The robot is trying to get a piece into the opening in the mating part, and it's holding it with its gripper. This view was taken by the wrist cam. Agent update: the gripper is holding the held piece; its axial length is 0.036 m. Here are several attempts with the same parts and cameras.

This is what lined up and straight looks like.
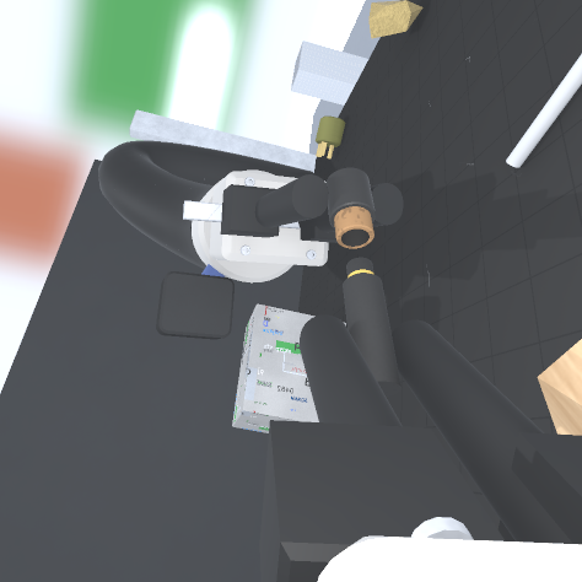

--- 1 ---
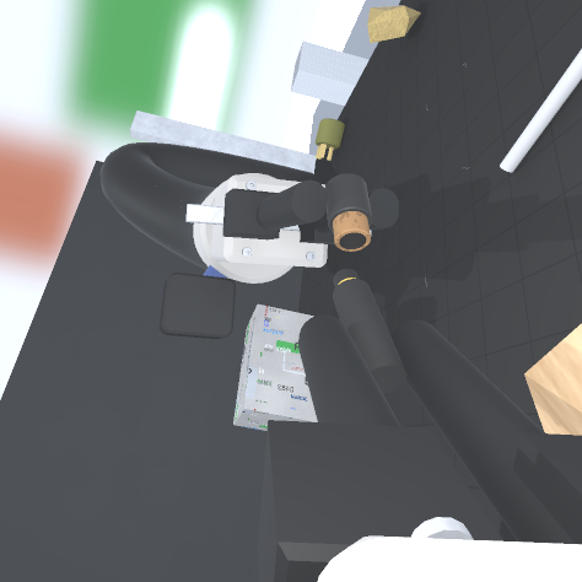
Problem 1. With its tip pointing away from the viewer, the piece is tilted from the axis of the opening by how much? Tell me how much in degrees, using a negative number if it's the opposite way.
13

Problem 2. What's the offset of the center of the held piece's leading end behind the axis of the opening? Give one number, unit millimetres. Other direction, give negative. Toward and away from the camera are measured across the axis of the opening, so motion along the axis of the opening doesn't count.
0

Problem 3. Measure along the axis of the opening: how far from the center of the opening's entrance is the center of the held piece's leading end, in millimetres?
13 mm

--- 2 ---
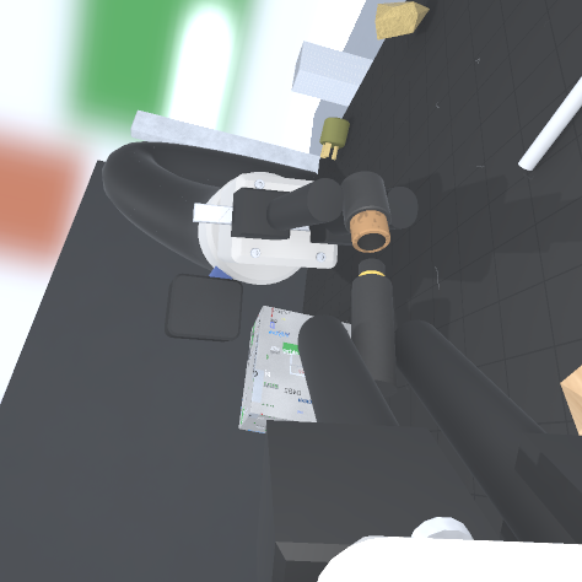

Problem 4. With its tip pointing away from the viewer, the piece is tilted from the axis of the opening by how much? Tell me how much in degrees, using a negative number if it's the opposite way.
3

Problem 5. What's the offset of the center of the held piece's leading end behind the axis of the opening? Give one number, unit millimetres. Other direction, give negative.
0

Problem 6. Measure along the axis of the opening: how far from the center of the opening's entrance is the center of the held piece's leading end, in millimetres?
9 mm

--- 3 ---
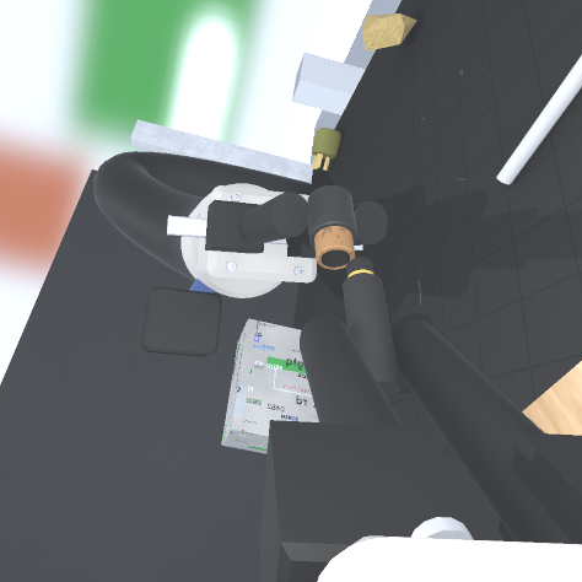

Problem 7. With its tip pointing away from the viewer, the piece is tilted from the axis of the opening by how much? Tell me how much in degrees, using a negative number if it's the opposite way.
-1

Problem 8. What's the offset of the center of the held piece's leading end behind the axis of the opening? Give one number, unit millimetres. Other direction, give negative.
2

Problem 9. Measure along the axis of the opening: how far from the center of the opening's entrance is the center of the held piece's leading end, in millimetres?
2 mm

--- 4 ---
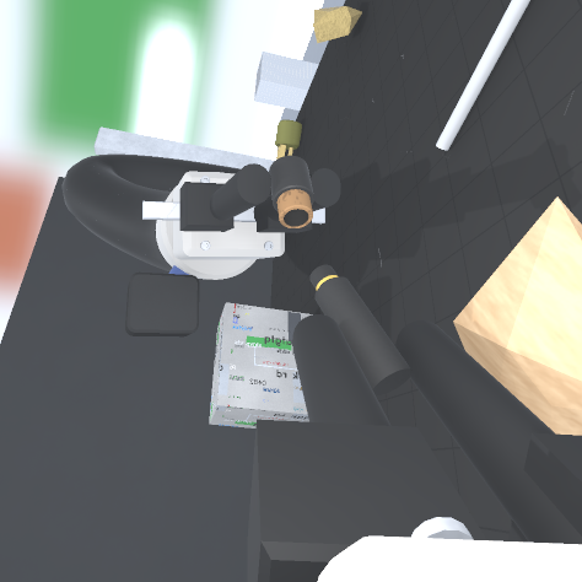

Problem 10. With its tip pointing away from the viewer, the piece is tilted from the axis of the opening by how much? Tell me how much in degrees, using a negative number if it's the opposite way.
1

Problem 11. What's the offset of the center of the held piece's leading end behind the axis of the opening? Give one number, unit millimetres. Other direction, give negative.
-2

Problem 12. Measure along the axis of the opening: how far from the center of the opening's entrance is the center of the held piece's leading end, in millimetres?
25 mm
